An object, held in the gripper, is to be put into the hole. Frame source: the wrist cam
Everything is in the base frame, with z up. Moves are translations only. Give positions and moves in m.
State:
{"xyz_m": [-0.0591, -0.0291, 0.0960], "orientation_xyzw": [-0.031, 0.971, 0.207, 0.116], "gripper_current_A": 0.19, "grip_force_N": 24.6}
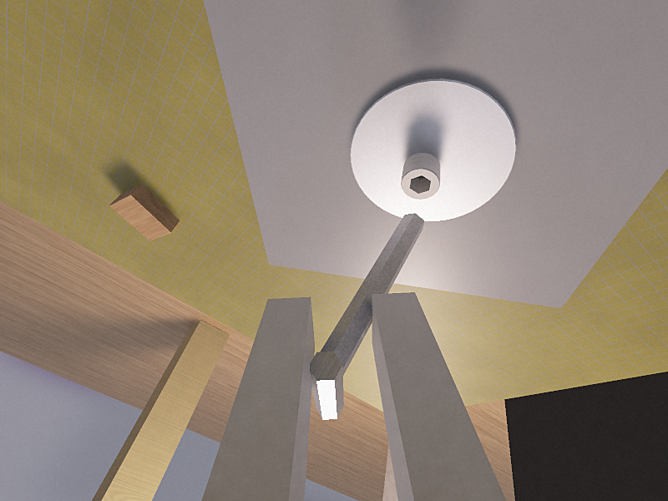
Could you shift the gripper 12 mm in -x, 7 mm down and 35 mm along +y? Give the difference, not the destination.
[-0.0120, 0.0350, -0.0070]
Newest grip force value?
24.6 N
